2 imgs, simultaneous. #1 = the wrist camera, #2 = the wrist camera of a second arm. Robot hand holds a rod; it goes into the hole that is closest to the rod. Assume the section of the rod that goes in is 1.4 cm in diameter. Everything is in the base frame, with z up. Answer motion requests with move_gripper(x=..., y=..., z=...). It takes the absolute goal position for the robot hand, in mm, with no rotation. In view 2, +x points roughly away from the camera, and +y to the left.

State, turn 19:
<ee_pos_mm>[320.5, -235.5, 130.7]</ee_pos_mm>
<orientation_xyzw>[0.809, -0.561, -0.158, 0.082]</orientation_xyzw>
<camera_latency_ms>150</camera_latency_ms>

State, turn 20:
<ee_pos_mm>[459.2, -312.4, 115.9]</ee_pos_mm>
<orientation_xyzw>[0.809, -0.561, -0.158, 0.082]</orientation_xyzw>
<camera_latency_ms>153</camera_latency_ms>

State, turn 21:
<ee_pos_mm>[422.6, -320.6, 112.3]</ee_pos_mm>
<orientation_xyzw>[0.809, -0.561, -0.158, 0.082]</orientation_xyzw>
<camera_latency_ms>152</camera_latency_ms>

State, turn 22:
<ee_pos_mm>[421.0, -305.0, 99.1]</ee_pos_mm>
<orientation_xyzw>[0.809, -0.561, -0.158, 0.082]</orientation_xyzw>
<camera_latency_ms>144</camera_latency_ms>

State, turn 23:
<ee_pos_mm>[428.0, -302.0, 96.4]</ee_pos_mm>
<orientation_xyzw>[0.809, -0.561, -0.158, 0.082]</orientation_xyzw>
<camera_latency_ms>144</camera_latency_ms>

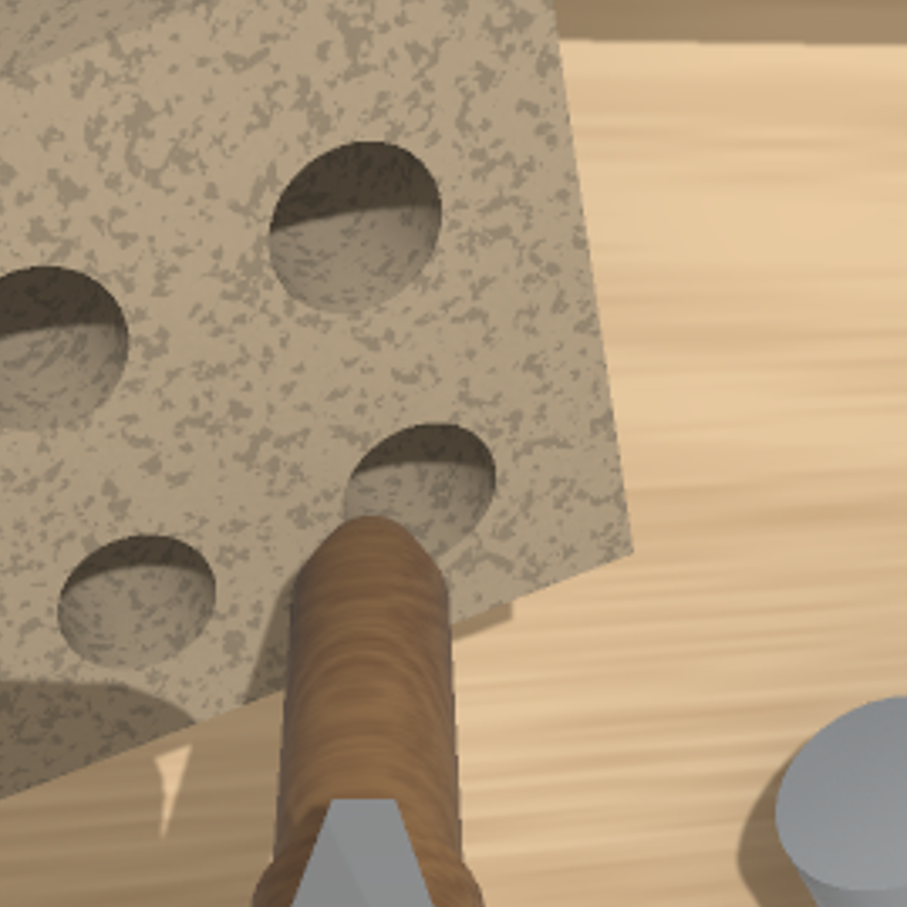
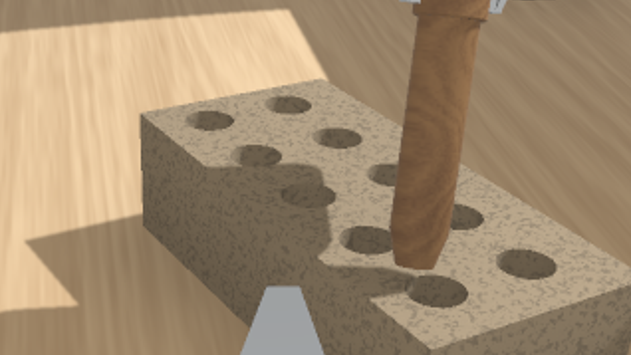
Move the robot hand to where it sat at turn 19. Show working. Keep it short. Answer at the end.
Now at [428.0, -302.0, 96.4]
Move by [-107.5, 66.5, 34.3]
x: 428.0 - 107.5 = 320.5
y: -302.0 + 66.5 = -235.5
z: 96.4 + 34.3 = 130.7
=> move_gripper(x=320.5, y=-235.5, z=130.7)
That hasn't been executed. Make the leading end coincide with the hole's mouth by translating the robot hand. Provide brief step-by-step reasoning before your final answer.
Now at [428.0, -302.0, 96.4]
Move by [-4.2, -5.5, -3.9]
x: 428.0 - 4.2 = 423.8
y: -302.0 - 5.5 = -307.5
z: 96.4 - 3.9 = 92.5
=> move_gripper(x=423.8, y=-307.5, z=92.5)
